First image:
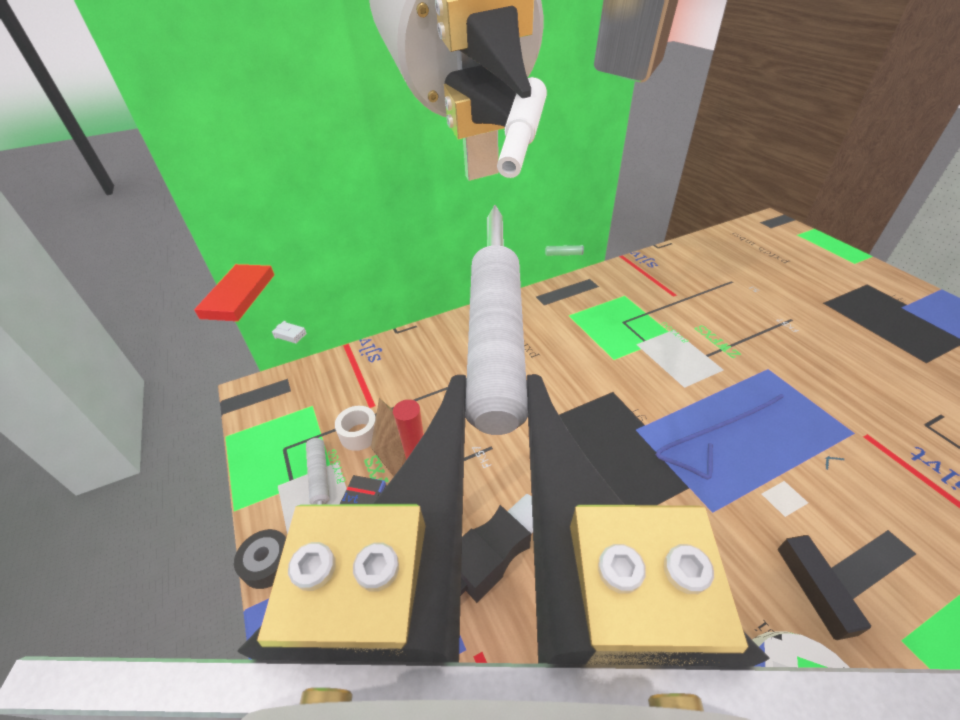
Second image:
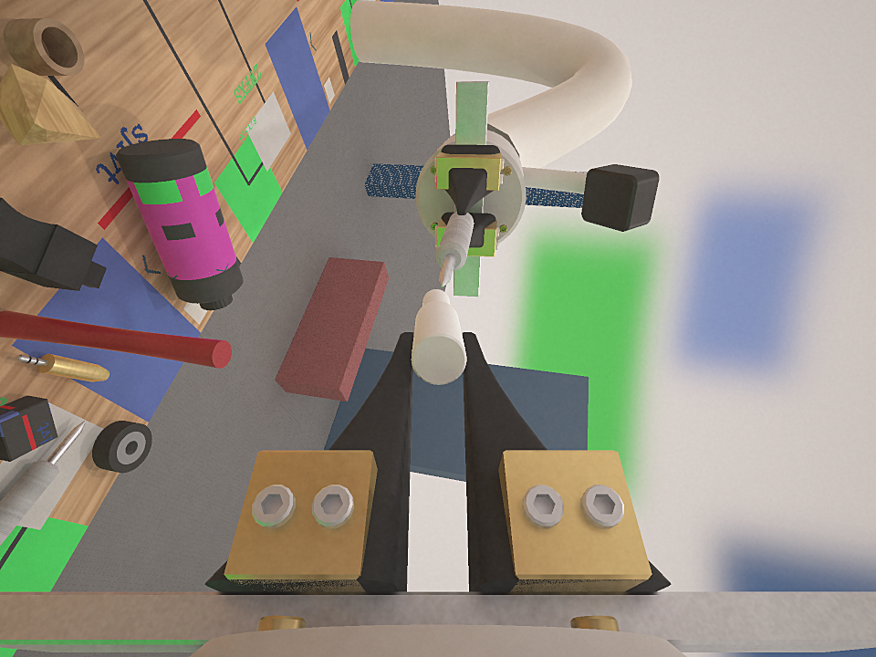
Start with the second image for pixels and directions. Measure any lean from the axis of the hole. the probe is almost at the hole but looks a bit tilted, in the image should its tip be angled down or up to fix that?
its tip should be angled up.
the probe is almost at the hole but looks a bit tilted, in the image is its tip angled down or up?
its tip is angled down.
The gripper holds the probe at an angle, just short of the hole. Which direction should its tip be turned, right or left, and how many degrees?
Right, 9 degrees
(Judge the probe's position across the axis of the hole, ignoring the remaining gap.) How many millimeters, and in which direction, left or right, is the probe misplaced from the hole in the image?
2.4 mm, right
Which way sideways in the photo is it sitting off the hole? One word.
right
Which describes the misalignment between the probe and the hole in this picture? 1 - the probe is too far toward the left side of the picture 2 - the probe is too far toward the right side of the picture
2
